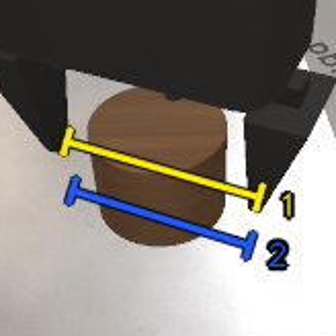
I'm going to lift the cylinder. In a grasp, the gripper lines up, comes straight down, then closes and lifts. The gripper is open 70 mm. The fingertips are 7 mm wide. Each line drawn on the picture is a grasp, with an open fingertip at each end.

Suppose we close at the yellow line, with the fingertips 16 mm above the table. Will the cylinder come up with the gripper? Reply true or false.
true
